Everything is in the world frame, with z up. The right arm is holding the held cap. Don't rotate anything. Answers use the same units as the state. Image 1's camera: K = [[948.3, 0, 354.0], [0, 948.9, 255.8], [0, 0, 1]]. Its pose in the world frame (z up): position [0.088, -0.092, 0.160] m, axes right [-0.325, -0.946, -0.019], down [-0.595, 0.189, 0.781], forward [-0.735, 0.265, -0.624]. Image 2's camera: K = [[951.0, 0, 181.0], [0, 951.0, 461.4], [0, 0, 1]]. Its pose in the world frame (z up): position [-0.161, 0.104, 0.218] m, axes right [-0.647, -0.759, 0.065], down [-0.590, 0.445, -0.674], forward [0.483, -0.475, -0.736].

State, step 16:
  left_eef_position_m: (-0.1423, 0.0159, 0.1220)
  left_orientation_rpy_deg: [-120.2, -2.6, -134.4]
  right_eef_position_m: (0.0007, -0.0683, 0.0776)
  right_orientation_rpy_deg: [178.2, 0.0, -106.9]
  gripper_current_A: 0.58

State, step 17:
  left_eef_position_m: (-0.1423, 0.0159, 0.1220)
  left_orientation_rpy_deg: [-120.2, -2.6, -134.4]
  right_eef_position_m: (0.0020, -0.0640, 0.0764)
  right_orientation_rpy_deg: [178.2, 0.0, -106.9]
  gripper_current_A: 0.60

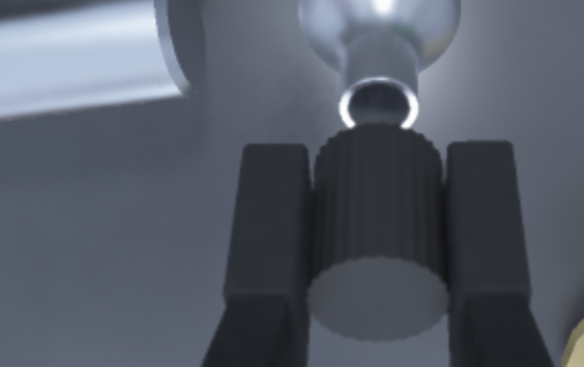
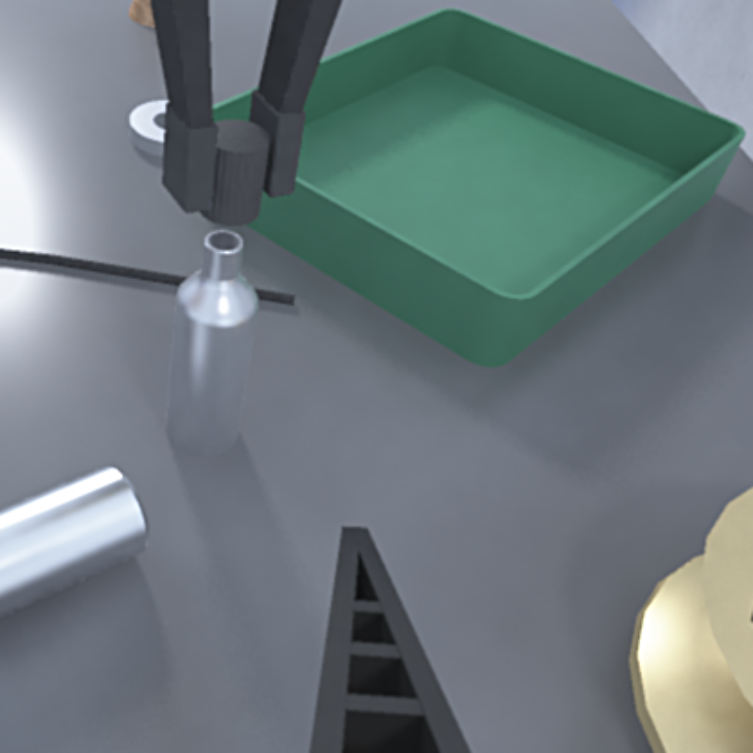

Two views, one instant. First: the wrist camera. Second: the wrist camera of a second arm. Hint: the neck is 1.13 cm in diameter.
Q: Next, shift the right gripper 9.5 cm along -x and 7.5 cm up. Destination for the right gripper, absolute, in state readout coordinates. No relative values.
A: (-0.0930, -0.0640, 0.1514)
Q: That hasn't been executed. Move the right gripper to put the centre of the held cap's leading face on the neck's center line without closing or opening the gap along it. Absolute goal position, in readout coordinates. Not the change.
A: (0.0026, -0.0642, 0.0764)
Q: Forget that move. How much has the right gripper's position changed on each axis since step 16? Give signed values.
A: (0.0013, 0.0043, -0.0012)
